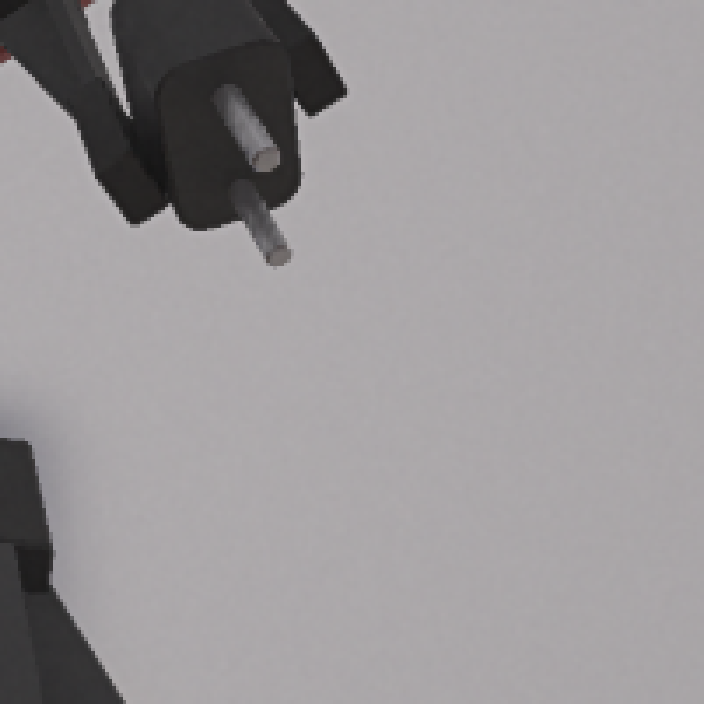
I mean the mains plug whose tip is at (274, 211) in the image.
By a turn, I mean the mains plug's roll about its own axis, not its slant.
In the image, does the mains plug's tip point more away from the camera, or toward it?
Toward
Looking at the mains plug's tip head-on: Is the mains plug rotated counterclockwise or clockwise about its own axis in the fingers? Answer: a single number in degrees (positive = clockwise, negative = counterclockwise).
18.9
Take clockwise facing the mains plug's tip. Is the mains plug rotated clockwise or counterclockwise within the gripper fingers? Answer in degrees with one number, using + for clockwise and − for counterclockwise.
18.9
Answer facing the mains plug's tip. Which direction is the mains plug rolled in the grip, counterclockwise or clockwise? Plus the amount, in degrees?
Clockwise, 18.9 degrees
